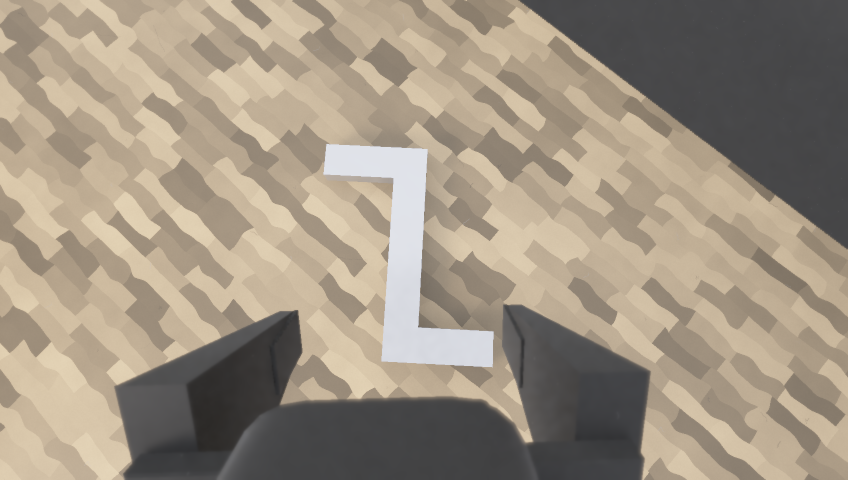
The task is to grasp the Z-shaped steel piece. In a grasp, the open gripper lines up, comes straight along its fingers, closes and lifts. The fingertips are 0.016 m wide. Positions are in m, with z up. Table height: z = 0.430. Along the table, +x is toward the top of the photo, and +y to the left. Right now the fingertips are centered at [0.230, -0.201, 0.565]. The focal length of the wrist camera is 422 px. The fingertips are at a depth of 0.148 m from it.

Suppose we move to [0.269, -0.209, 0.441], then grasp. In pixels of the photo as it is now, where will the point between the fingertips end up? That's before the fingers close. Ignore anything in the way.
[423, 263]

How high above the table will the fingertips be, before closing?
0.011 m

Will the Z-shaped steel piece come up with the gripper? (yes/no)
yes

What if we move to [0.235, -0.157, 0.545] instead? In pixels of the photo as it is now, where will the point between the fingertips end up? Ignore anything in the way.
[294, 314]

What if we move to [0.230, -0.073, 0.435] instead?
[215, 323]
